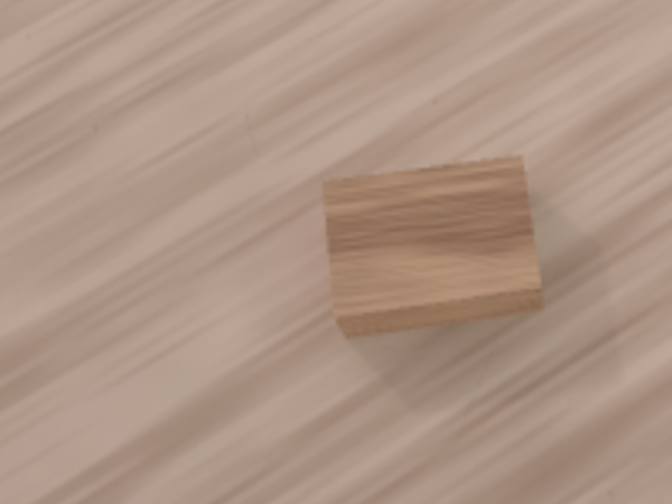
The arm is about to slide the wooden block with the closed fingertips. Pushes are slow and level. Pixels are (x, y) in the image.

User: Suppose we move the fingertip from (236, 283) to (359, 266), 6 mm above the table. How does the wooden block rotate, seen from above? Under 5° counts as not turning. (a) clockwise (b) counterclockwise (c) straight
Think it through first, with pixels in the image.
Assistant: In the image, it goes mostly right.
The center of mass is at (433, 247). Projected to the push's height, it's at (435, 252).
The push's line passes through the center of mass.
Pushing right, through the center of mass, slides it with almost no turn.
Answer: c
